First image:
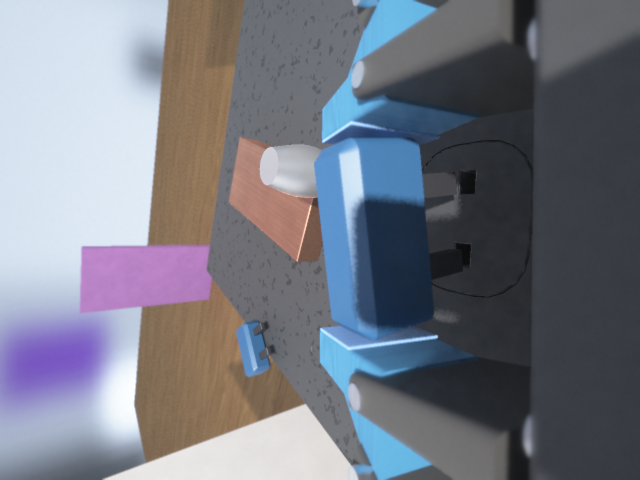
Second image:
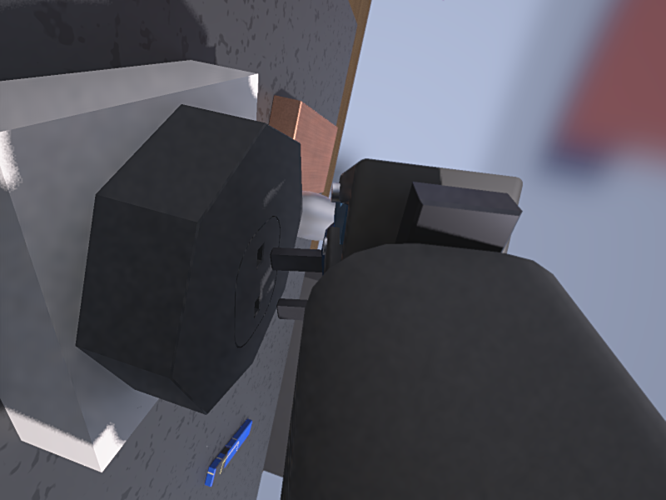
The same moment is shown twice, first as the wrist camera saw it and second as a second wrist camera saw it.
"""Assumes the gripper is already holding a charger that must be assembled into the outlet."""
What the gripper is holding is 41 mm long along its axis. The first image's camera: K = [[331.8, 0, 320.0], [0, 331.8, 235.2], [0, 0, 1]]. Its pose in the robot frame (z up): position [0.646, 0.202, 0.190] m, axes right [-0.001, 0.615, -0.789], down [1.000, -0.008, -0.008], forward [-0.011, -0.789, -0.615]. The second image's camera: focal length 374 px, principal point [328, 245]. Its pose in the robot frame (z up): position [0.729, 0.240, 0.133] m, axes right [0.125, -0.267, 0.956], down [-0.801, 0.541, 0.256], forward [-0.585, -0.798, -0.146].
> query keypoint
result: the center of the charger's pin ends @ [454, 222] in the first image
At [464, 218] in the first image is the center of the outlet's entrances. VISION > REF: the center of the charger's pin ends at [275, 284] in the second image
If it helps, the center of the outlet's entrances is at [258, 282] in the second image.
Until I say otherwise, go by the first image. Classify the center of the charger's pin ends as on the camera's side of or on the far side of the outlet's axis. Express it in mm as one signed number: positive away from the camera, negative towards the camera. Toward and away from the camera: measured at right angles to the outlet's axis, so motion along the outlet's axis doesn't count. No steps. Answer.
-0.4

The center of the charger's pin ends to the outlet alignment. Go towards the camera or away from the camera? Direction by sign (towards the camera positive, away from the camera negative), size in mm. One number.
-0.4

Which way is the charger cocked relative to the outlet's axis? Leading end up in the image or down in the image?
Up

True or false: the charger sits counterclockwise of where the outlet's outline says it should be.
True.

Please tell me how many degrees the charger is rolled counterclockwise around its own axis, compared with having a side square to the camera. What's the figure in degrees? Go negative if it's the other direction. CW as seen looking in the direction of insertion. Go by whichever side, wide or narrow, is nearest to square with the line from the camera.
-7

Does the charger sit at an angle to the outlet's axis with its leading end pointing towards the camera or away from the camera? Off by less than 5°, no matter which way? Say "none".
Towards

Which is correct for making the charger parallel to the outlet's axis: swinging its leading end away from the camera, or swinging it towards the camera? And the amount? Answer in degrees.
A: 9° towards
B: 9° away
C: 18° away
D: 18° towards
B

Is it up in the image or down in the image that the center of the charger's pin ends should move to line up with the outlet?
Up
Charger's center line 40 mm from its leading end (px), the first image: [336, 242]
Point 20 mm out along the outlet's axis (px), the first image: [424, 215]
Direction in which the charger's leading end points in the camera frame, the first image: [0.87, -0.14, 0.47]
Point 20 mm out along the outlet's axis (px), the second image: [313, 297]
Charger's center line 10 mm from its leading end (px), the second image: [303, 286]
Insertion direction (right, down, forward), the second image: [-0.96, -0.26, 0.15]
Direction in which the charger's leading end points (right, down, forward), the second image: [-0.99, -0.04, 0.10]
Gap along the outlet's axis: 6.1 mm
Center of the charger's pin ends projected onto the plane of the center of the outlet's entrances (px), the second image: [258, 280]
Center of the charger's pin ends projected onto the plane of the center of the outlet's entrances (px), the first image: [465, 222]

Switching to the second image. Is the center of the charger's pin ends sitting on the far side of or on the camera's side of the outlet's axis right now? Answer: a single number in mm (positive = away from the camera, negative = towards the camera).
-1.0

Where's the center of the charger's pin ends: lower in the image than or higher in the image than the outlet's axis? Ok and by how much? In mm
Higher, 0.6 mm
